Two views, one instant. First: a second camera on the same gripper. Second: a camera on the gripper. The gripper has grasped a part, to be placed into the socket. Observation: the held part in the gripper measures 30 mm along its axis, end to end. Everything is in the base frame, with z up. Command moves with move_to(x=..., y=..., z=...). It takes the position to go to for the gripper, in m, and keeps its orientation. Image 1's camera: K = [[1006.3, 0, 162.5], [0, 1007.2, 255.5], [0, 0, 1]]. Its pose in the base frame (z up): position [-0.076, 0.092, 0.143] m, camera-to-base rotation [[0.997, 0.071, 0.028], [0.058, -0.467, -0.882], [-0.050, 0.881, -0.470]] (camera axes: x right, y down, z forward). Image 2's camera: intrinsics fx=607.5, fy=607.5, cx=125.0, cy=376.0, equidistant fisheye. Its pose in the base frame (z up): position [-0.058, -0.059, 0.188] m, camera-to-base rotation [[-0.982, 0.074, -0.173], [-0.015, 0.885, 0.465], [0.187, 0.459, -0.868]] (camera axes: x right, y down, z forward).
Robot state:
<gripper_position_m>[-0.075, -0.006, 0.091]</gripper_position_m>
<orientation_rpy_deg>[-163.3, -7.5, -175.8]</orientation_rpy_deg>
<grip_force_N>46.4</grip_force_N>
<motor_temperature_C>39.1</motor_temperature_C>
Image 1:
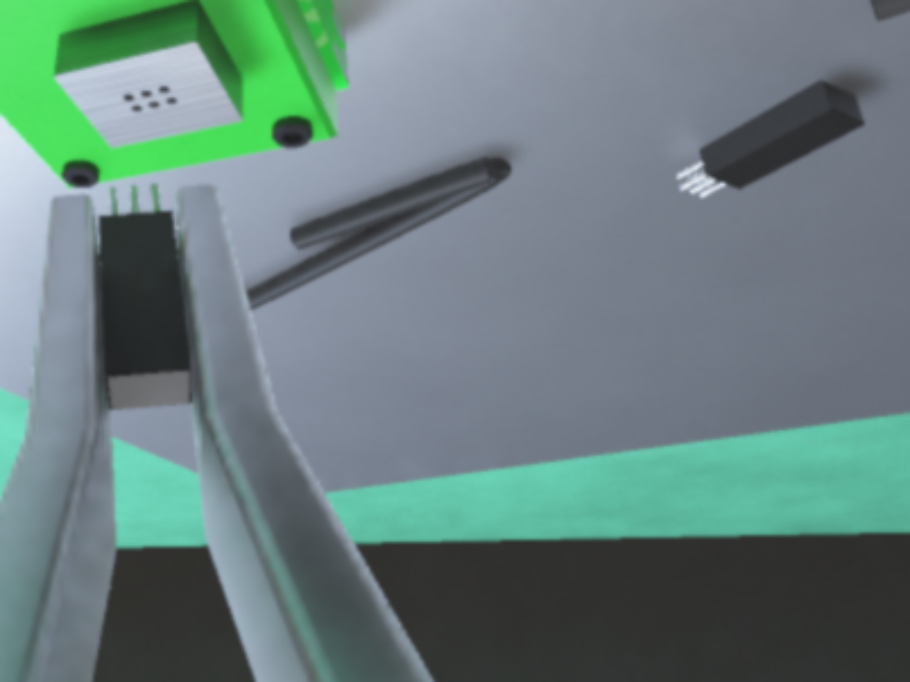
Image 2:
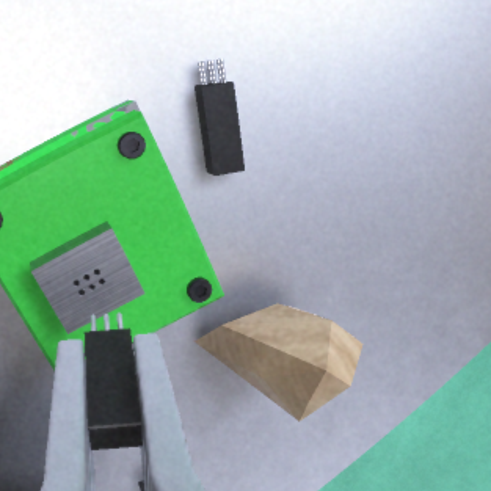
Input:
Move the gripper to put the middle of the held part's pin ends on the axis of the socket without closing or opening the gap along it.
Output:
move_to(x=-0.074, y=-0.008, z=0.091)
